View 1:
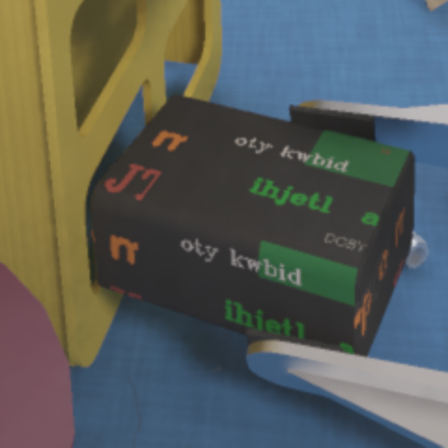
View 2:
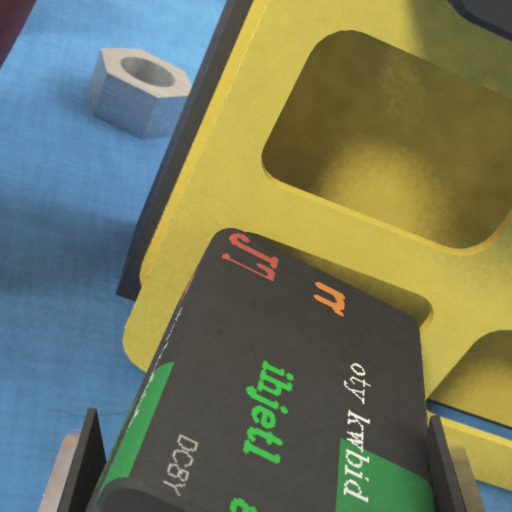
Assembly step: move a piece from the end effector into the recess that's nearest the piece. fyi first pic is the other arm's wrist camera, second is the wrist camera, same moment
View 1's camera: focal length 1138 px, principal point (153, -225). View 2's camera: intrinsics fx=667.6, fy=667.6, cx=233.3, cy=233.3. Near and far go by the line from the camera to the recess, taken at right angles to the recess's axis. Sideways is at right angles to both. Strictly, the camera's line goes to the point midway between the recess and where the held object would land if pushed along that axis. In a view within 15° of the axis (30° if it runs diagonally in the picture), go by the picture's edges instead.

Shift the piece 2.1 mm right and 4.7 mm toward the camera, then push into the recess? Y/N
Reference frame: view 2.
No. That move goes the wrong way. Swing the piece's back end 7.9 deg right and 4.7 deg away from the camera, pivoting on its leading end. Move the piece 2.1 mm right and 4.7 mm away from the camera. Then push it straight in.

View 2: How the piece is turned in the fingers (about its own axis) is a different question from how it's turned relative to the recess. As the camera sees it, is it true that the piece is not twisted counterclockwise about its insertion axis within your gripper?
Yes

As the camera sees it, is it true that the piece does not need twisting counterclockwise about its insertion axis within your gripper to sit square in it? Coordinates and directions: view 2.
No

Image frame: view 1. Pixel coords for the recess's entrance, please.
(123, 181)

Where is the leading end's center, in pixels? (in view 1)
(137, 184)

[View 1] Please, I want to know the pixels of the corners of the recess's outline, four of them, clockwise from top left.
(150, 68), (156, 171), (92, 307), (82, 193)

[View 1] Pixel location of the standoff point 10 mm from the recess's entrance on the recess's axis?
(164, 188)

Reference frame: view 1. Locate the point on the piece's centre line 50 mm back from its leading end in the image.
(355, 246)

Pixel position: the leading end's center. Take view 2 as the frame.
(294, 318)

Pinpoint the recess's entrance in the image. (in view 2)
(305, 319)

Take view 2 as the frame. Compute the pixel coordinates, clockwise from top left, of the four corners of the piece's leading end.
(224, 223), (422, 322), (356, 403), (175, 315)

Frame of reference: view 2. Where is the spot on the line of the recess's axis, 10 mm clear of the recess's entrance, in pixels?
(307, 354)

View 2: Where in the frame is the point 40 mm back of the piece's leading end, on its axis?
(262, 490)

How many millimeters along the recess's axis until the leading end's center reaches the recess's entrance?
5.1 mm

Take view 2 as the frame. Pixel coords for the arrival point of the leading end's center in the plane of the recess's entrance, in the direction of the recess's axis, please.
(293, 301)

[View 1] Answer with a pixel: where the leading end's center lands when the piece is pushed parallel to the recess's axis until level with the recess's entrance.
(116, 181)
